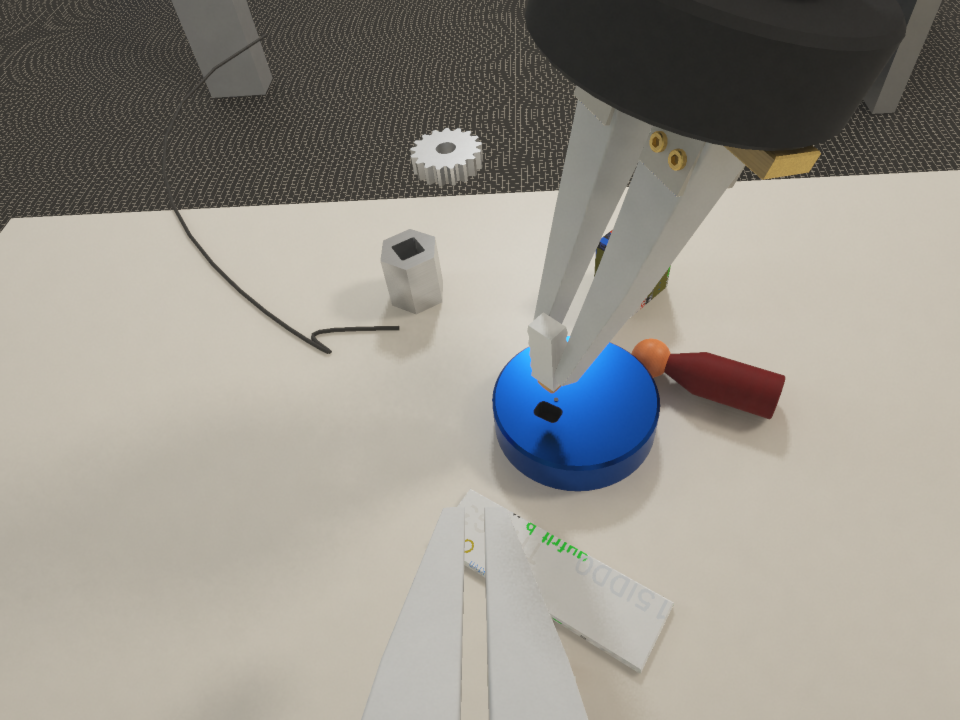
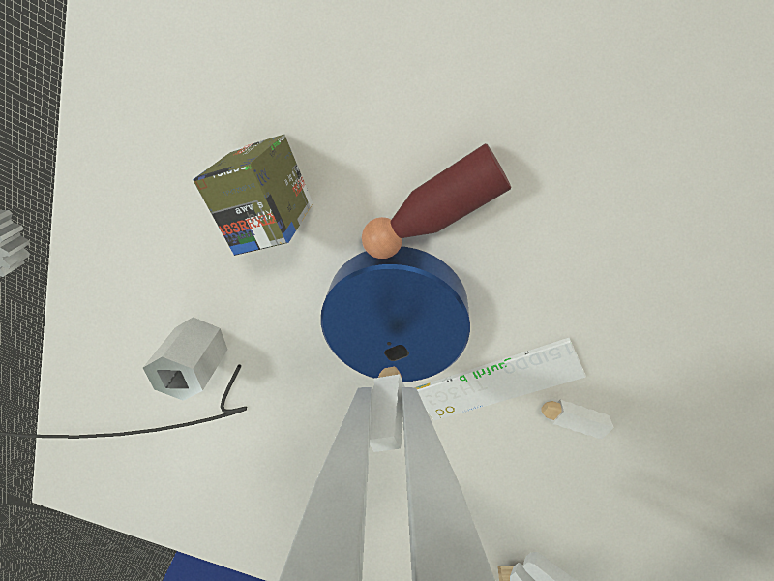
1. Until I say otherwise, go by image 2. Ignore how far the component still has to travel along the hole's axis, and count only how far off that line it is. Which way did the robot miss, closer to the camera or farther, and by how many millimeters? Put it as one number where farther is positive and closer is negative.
-1.9 mm
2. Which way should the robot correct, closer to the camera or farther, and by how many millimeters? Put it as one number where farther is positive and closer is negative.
+1.9 mm
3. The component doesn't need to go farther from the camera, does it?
Yes, it does.
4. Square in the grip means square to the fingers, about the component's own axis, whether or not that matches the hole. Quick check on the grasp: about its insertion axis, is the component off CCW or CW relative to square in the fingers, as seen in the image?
CCW
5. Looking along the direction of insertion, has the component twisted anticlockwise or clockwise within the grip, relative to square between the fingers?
anticlockwise
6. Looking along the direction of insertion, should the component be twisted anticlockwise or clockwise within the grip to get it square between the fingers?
clockwise
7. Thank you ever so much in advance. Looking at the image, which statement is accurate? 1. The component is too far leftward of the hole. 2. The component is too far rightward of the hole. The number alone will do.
1
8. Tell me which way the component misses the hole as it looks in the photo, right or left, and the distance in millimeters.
Left, 1.7 millimeters
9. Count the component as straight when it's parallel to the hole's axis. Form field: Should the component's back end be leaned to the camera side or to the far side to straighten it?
The back end should be leaned 2.2° to the camera side.
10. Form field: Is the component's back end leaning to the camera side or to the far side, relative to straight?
The back end leans 2.2° to the far side.
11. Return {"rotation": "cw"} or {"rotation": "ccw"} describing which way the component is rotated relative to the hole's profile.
{"rotation": "cw"}
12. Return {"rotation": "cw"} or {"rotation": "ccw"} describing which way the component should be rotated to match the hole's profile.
{"rotation": "ccw"}
